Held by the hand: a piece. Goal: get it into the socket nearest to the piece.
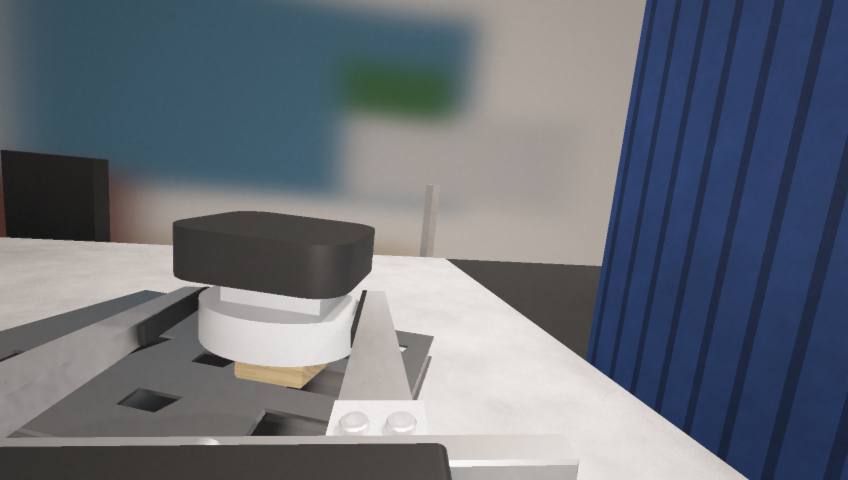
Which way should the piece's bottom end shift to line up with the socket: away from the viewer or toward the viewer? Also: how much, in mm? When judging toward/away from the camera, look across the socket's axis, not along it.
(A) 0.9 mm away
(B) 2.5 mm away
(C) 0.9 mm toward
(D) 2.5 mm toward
D

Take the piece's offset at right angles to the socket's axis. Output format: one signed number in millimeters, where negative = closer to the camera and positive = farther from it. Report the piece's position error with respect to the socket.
2.5

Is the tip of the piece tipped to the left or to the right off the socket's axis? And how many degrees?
0°

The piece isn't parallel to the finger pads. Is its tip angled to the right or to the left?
Left

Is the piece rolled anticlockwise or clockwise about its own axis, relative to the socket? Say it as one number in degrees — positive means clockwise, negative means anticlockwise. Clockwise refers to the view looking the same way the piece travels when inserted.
-4

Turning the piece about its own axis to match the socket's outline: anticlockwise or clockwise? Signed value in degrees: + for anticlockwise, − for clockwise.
-4

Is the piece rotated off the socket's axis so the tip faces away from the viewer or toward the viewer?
Away

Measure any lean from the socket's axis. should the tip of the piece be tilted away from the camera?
no

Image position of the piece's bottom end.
(279, 371)

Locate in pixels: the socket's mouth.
(289, 430)

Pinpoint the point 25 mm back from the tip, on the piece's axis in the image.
(281, 309)

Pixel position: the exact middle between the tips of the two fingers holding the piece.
(287, 295)

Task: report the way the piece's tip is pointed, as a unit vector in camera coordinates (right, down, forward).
[-0.11, 0.98, 0.18]

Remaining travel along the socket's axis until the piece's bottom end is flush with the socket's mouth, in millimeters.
23.5 mm

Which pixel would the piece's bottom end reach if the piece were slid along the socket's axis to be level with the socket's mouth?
(277, 427)

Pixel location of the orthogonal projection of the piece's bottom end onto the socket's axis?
(292, 373)
